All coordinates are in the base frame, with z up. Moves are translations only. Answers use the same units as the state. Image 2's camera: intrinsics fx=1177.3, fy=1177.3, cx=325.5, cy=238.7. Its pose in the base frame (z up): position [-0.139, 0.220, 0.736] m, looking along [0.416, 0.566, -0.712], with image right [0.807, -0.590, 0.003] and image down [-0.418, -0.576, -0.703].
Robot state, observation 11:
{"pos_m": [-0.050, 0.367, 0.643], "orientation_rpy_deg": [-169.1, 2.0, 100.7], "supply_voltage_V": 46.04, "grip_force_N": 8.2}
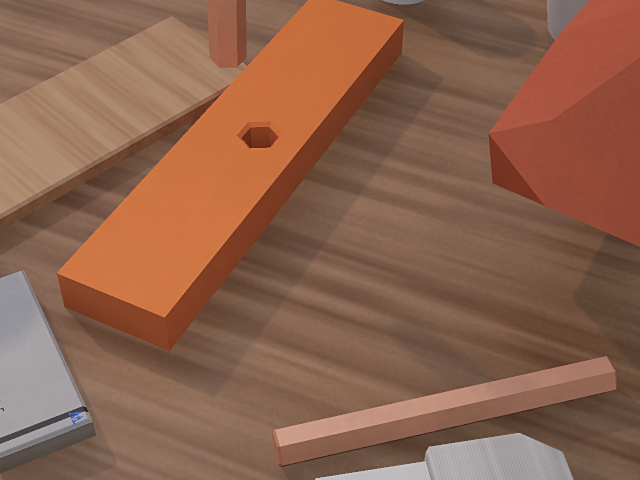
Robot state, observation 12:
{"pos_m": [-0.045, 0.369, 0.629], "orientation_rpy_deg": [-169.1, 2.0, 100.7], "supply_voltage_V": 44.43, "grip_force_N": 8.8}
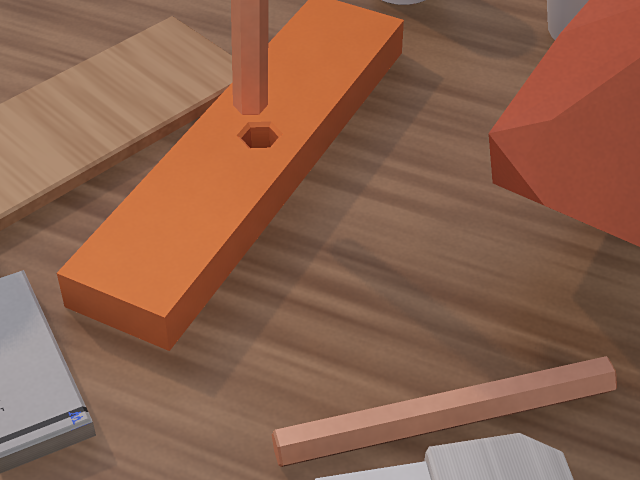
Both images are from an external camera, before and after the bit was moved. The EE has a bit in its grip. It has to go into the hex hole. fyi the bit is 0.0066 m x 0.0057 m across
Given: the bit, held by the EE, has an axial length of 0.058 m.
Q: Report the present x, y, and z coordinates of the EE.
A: [-0.045, 0.369, 0.629]

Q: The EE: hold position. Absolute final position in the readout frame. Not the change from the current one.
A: [-0.045, 0.369, 0.629]
